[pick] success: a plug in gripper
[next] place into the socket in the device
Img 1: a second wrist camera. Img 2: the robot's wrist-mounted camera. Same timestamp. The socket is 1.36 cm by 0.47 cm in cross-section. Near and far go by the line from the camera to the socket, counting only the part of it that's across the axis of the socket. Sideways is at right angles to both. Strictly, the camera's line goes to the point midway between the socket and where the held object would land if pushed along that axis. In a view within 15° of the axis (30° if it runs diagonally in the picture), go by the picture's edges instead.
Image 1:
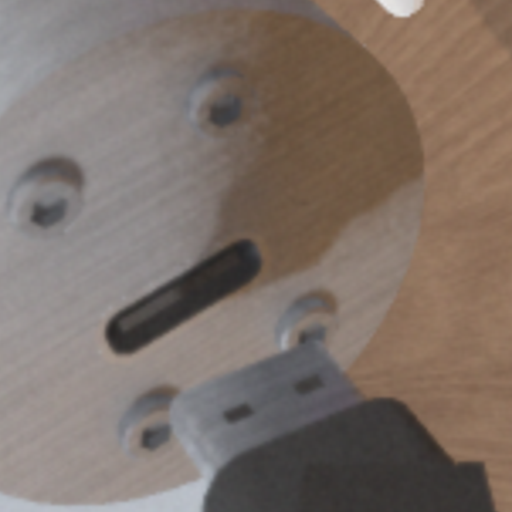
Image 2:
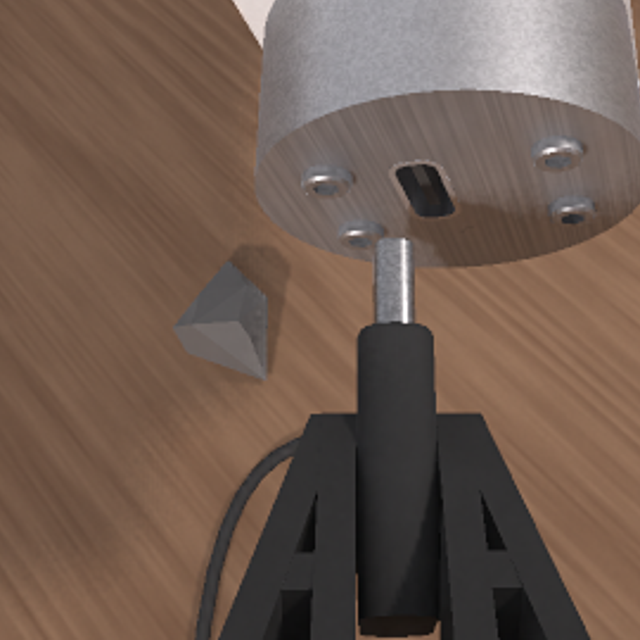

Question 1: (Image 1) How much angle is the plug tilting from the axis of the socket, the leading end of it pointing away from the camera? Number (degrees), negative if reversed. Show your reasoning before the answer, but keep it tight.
If it were straight, the plug would be seen about 47° from end-on
It's seen about 47° from end-on
Its tail end leans 47 - 47 = 0°
So: 0
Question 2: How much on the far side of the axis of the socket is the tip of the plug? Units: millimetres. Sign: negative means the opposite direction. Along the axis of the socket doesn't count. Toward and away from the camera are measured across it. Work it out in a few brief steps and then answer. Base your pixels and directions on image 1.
Image 1: leading end at (247, 384), socket at (184, 296)
Image 2: leading end at (392, 261), socket at (425, 191)
Let g be the gap along the axis, d the offset away from image 1's camera, and s the offset to the right in image 1
s ≈ -0.1 mm
In image 1 it looks 8.2 mm out along the axis: 0.69 g + 0.72 d = 8.2
In image 2 it looks -3.9 mm across the axis (right is positive): -0.94 d + 0.35 s = -3.9
Solving: g = 7.6 mm, d = 4.1 mm
So: 4.1
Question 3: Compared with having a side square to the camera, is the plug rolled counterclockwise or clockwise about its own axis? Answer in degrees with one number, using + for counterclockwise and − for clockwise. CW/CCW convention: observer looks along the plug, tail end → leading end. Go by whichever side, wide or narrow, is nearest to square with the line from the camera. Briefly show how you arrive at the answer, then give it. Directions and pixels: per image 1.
Across its leading end, its midline runs from (168, 416) to (323, 354)
Square to the camera, that would run from (177, 440) to (316, 329)
So it's rolled about 24° clockwise
So: -24
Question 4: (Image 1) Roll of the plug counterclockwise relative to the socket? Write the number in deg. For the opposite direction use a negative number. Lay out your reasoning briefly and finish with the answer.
Across its leading end, its midline runs from (168, 416) to (323, 354)
Matched to the socket, that would run from (172, 432) to (320, 338)
So it's rolled about 15° clockwise
So: -15
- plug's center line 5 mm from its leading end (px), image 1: (277, 425)
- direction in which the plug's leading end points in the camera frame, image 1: [-0.51, -0.37, 0.78]
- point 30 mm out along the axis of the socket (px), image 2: (435, 476)
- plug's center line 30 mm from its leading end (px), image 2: (396, 565)
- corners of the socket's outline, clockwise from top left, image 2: (391, 167), (434, 162), (457, 214), (418, 218)
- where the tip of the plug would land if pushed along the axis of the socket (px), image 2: (391, 198)
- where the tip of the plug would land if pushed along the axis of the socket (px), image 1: (205, 327)
